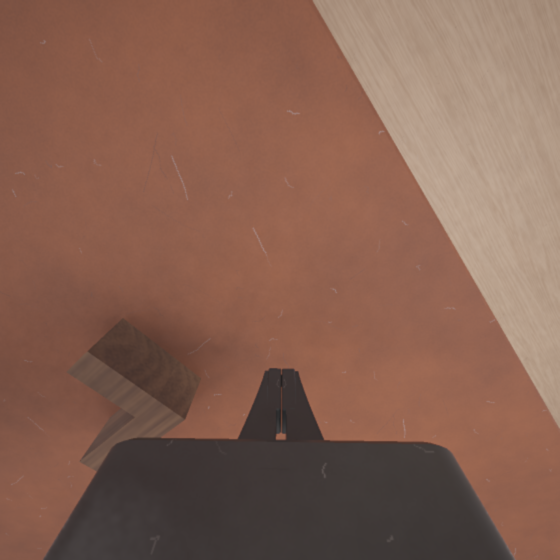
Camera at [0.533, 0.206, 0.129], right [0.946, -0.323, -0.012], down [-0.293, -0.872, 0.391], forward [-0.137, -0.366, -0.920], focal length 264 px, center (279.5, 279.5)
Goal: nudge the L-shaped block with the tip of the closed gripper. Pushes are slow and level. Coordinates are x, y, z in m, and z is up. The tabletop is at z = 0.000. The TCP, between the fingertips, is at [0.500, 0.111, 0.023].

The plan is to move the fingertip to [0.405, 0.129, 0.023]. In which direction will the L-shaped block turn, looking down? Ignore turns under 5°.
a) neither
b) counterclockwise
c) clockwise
b

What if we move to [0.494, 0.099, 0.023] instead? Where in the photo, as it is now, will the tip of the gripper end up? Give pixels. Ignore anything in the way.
[278, 397]

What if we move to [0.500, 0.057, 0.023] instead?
[310, 445]

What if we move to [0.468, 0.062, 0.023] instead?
[258, 451]

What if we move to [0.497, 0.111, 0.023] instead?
[276, 380]
